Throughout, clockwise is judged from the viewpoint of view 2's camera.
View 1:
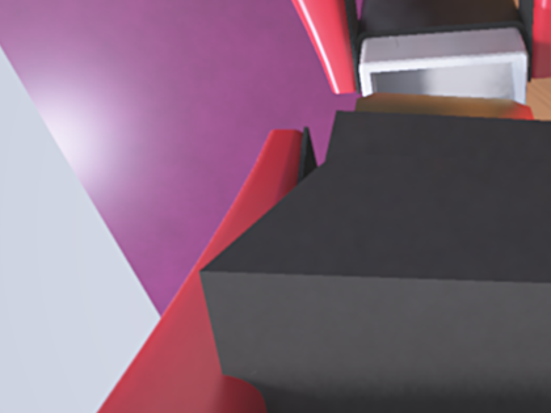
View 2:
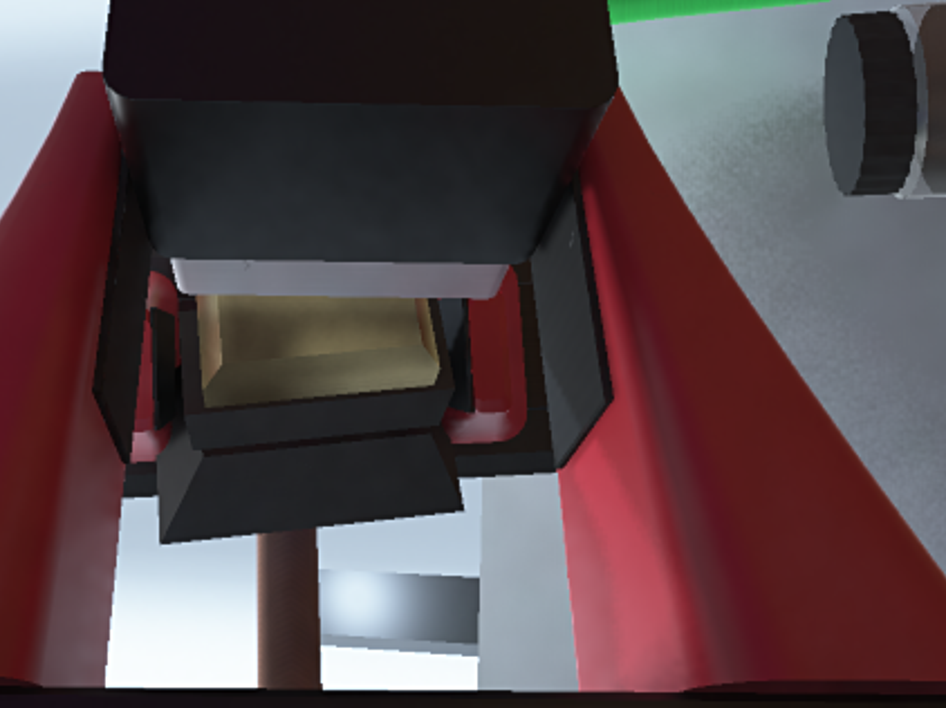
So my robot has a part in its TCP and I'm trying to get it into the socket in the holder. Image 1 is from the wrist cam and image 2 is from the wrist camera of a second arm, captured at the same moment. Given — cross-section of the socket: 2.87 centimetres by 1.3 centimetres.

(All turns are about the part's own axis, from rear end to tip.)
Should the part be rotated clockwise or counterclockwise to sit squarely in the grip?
Clockwise
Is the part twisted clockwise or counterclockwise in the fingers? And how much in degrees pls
Counterclockwise, 3 degrees
